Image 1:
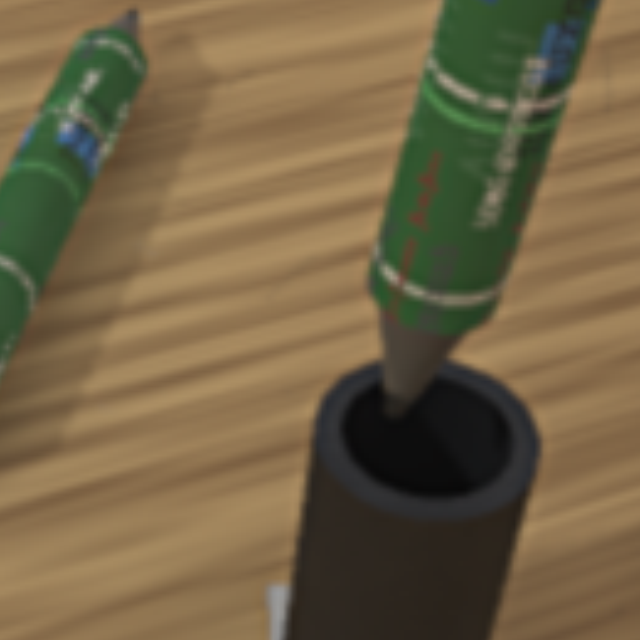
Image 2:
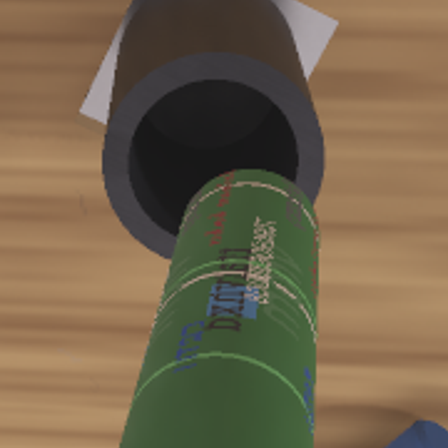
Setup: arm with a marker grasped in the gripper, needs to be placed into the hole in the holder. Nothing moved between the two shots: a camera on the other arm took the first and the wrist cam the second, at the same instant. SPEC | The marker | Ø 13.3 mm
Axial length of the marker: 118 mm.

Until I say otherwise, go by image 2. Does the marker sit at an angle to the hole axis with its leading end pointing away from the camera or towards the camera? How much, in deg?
Away, 1°
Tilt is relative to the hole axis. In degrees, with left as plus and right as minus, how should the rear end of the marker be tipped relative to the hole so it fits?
-5°
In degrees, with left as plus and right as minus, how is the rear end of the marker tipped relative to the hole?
+5°
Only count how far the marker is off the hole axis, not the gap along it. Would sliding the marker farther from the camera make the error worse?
Yes
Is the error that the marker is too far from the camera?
Yes
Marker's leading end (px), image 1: x=394, y=414
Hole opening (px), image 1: x=426, y=434
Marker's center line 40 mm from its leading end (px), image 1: x=489, y=101
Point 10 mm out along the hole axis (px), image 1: x=440, y=369
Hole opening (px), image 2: x=212, y=164
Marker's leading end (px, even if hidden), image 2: x=258, y=180
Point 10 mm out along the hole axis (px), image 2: x=214, y=193
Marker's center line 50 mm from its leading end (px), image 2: x=227, y=380
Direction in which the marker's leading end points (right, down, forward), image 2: [0.16, -0.47, 0.87]
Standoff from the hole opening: 5.0 mm
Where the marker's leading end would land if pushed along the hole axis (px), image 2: x=255, y=166
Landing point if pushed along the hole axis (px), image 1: x=387, y=446
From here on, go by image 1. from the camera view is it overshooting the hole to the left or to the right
to the left
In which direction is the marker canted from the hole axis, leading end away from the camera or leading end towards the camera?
Towards
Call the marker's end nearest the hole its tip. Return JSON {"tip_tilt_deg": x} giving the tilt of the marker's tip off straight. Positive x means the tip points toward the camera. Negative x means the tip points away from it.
{"tip_tilt_deg": 3}
